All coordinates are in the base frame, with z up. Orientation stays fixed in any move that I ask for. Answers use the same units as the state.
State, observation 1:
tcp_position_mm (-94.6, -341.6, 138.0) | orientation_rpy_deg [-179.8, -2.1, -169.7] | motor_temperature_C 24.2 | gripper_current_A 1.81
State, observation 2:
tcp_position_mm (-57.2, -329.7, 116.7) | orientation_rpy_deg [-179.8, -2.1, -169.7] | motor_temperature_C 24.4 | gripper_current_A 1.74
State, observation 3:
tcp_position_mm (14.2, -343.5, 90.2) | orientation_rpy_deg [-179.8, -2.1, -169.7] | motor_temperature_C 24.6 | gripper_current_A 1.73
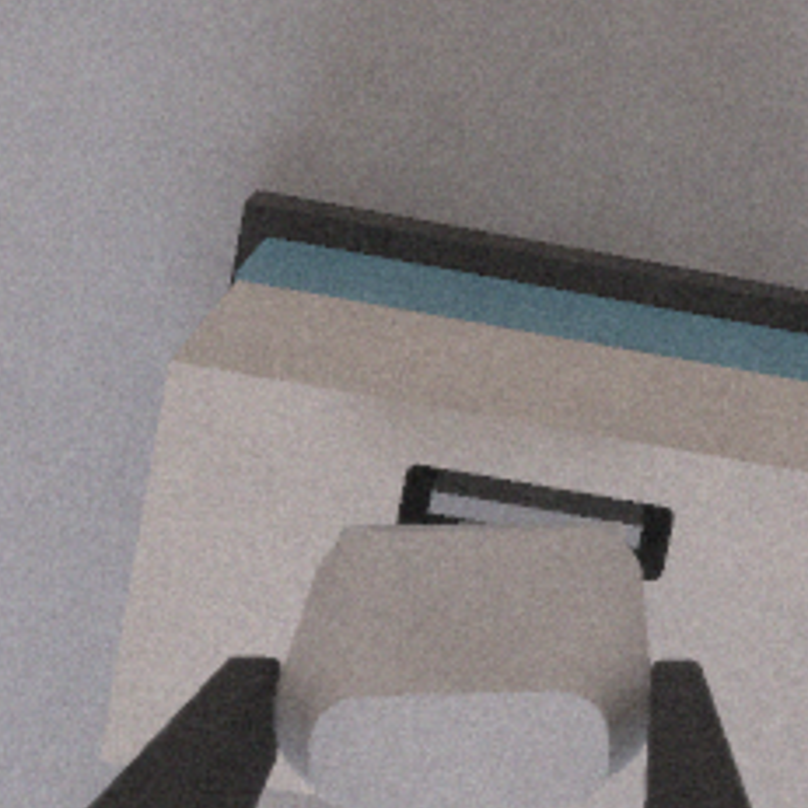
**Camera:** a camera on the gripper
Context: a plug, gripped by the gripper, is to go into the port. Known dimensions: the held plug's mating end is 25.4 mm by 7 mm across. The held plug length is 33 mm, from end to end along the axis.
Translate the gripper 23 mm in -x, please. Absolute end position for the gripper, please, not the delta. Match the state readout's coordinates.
(-8.8, -343.5, 90.2)

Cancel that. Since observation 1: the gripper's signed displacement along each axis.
(108.8, -1.9, -47.8)

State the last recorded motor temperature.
24.6 C
